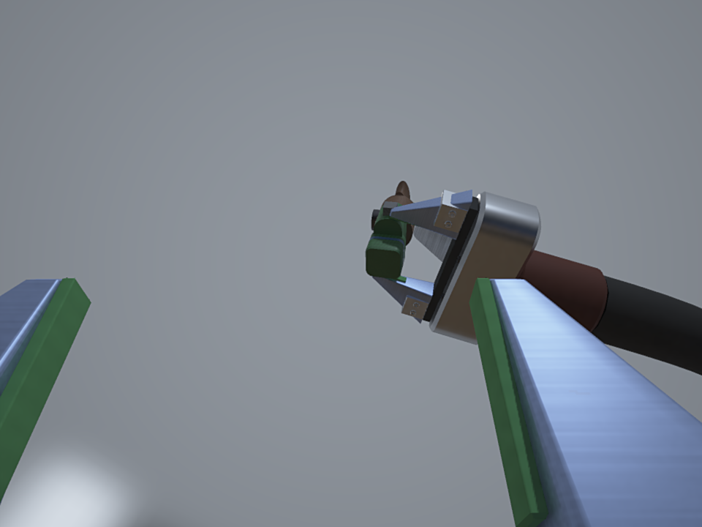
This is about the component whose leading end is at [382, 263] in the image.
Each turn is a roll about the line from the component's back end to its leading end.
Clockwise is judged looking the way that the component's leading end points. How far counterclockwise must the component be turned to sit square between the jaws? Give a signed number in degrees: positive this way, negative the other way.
13
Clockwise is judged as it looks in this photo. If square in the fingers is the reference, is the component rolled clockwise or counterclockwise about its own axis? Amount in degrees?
counterclockwise, 13°
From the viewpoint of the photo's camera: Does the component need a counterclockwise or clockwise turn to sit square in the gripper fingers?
clockwise
